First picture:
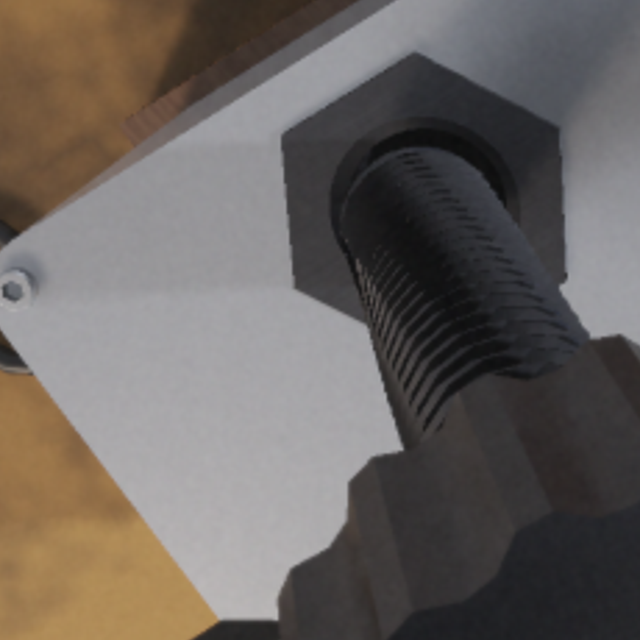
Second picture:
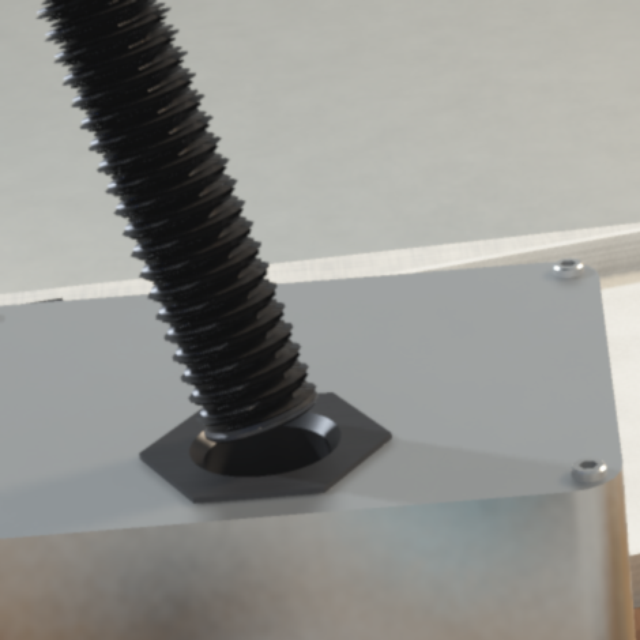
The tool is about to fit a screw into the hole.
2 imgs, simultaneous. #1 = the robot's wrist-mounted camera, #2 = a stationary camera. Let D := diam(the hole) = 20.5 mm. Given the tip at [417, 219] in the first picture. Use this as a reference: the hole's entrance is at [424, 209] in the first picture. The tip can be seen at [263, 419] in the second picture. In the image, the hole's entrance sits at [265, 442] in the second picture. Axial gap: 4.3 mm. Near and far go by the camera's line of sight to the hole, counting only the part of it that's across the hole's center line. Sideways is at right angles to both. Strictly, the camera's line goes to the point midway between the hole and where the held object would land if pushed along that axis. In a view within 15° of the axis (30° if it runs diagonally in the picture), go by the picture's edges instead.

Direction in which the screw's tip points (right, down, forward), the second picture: [0.31, 0.90, 0.31]
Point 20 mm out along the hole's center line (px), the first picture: [397, 259]
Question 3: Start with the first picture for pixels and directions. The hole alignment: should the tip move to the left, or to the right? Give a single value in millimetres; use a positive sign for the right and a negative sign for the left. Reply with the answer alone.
0
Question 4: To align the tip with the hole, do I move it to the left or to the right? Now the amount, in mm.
0 mm
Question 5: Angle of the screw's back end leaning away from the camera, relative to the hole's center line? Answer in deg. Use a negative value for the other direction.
-8.6
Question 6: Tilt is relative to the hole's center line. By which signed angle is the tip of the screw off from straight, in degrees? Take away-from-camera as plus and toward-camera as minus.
+8.6°
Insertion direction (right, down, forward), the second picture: [0.06, 0.89, 0.45]
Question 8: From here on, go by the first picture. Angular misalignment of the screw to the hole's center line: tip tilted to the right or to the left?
Left
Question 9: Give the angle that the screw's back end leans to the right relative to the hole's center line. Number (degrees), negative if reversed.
14.5
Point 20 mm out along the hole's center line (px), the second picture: [249, 329]
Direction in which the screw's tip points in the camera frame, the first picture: [-0.28, -0.23, 0.93]
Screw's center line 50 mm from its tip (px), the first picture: [485, 363]
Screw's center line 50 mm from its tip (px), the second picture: [148, 127]
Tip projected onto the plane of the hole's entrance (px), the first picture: [422, 209]
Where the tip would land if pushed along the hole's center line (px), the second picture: [266, 443]
